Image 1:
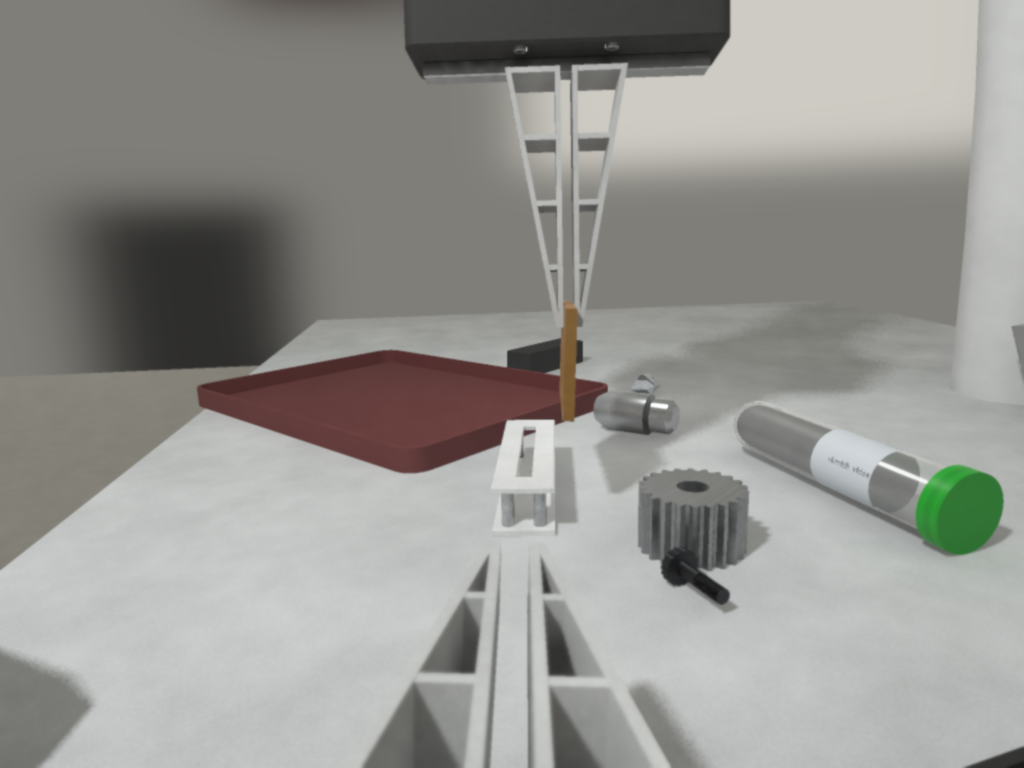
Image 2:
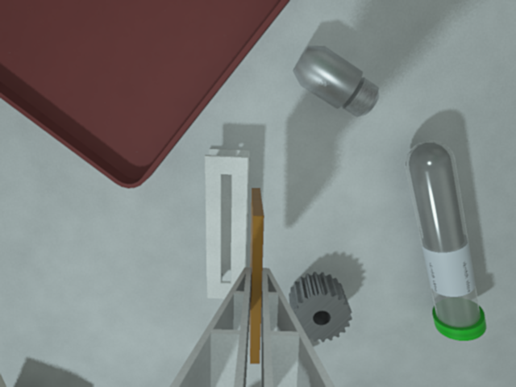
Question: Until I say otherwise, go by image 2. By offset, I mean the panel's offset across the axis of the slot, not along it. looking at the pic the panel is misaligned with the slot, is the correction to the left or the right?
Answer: to the left

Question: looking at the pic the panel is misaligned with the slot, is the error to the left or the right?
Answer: to the right

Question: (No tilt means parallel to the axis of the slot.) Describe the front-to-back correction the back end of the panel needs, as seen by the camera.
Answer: Leaning away from the camera

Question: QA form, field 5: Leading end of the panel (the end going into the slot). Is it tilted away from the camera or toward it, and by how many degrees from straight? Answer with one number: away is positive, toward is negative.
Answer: 4°

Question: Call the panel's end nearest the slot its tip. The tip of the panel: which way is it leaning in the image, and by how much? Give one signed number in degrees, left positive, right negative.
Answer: 2°

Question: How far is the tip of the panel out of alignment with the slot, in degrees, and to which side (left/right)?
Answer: 2 degrees, left
